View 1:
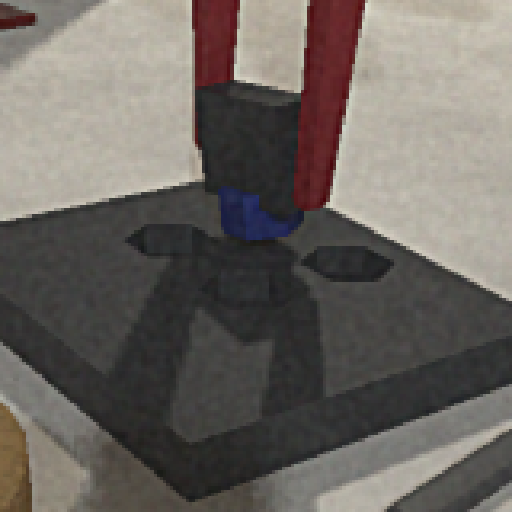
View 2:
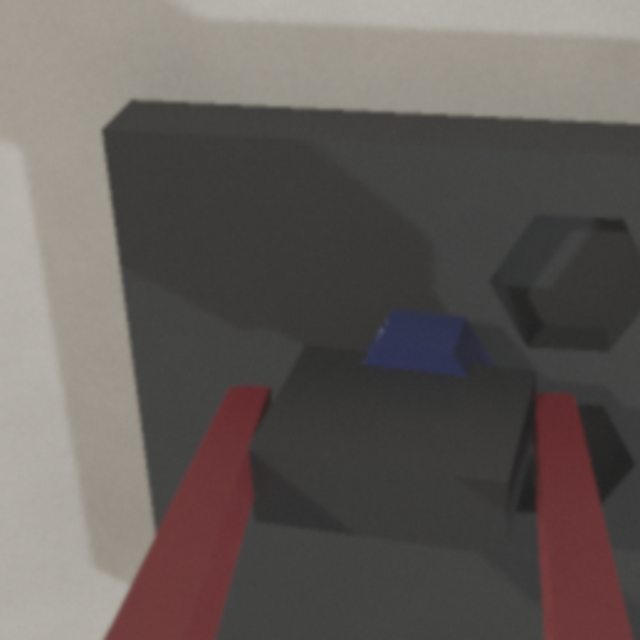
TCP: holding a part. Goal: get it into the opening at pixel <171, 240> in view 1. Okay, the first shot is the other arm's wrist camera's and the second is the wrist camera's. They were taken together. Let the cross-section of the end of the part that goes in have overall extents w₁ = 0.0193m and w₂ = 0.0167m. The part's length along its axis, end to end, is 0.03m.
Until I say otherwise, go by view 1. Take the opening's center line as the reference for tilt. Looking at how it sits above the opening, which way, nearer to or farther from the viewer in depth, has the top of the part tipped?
Away from the viewer

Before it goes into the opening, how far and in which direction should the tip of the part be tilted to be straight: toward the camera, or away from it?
4° away from the camera

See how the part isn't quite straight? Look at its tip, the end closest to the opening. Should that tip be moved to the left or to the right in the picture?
Left

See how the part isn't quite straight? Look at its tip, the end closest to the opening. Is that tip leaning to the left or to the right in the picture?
Right

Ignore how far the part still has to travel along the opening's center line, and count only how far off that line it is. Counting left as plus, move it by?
21.3 mm

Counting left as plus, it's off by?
-21.3 mm
